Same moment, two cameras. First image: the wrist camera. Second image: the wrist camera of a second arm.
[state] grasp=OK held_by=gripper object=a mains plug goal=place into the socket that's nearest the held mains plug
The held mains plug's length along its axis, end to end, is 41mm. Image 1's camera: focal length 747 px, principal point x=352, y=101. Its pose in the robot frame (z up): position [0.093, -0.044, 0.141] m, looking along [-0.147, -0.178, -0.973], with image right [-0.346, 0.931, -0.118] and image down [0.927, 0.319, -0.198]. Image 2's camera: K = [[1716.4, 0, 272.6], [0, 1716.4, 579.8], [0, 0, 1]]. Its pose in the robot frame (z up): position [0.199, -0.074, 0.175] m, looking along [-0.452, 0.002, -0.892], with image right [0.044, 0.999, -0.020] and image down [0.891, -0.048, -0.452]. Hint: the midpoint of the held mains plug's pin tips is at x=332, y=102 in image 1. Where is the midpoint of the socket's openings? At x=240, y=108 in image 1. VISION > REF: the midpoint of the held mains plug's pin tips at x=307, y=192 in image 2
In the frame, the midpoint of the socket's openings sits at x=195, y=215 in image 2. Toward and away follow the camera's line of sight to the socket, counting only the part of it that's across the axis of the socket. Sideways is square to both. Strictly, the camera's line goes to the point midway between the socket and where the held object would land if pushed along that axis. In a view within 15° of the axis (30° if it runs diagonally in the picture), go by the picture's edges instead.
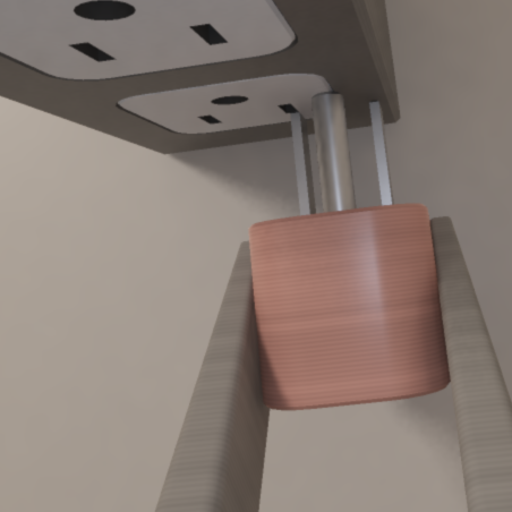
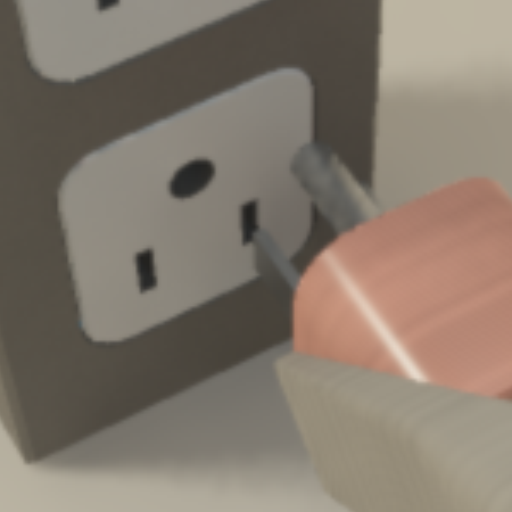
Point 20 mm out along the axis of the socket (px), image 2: x=290, y=352
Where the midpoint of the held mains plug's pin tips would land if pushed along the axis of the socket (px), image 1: x=332, y=101
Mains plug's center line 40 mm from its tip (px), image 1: x=363, y=372
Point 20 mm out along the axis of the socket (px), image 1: x=252, y=241
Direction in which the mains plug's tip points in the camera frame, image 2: [-0.49, -0.77, 0.41]
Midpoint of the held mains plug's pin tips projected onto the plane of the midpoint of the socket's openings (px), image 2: x=306, y=191

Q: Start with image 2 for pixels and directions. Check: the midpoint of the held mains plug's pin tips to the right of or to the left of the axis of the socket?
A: Right

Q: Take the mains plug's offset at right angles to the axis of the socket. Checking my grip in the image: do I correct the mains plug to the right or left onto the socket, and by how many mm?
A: Left, 11 mm

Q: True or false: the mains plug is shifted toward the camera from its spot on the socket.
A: False
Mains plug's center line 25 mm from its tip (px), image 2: x=430, y=356

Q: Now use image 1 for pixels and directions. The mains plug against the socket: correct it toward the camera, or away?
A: toward the camera

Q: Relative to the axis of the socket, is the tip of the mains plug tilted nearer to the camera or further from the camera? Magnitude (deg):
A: 0 degrees

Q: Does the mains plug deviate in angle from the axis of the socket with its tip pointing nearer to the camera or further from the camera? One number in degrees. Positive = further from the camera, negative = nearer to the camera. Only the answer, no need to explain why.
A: 0
